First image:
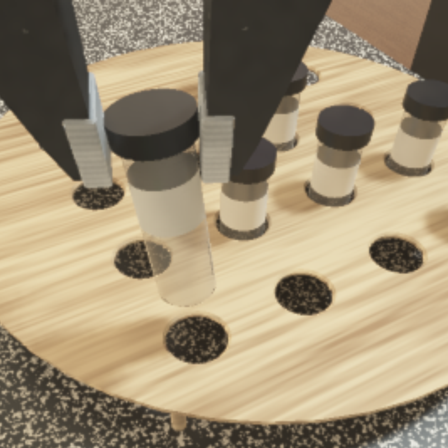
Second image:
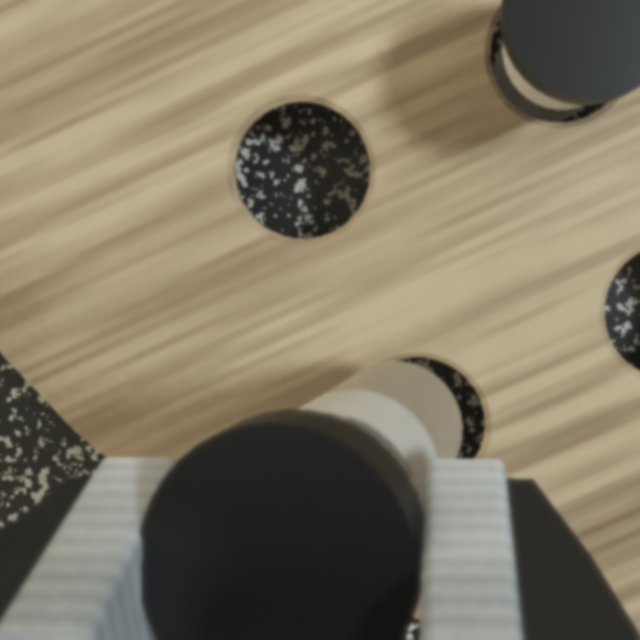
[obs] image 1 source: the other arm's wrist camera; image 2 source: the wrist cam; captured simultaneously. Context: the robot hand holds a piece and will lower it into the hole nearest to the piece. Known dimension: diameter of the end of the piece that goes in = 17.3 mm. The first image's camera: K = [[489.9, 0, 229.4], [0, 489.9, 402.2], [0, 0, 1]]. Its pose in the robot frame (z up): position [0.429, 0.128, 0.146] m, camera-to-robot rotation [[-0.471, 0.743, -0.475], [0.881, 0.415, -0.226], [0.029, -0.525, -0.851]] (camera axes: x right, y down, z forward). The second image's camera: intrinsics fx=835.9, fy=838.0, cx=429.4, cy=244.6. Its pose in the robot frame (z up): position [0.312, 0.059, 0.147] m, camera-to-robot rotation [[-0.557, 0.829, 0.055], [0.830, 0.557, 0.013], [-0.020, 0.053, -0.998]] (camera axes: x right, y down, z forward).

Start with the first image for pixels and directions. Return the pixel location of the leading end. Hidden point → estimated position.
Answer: [187, 288]
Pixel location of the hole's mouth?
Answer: [197, 336]
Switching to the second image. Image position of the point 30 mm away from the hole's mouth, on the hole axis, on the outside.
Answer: [408, 495]
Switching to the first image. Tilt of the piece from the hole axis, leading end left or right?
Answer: Right
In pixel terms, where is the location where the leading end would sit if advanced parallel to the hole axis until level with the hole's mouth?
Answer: [189, 326]
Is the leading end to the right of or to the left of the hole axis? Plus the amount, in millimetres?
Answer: Left, 2.1 mm
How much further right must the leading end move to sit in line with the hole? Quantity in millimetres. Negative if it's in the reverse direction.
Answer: 2.1
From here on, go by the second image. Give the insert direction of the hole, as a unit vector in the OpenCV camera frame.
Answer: [0.02, -0.05, 1.00]
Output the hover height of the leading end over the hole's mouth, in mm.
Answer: 17.2 mm
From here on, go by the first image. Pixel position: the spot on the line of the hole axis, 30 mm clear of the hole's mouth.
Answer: [193, 266]
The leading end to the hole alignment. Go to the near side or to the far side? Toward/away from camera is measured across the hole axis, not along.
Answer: Near side
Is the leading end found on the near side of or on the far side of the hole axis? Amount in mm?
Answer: Far side, 4.5 mm
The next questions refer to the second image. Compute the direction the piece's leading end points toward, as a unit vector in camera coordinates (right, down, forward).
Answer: [0.14, 0.01, 0.99]
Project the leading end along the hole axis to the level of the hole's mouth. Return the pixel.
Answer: [404, 396]
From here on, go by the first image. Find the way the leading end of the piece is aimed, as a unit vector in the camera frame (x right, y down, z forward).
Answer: [0.09, 0.57, 0.82]
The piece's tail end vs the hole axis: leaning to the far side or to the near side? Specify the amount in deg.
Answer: Far side, 4°
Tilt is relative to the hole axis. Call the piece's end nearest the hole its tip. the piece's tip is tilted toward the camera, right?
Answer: yes
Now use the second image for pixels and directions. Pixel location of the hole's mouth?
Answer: [417, 425]
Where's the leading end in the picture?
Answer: [397, 426]
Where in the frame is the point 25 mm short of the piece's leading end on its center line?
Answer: [354, 476]
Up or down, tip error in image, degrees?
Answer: Down 4°
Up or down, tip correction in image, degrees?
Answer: Up 4°
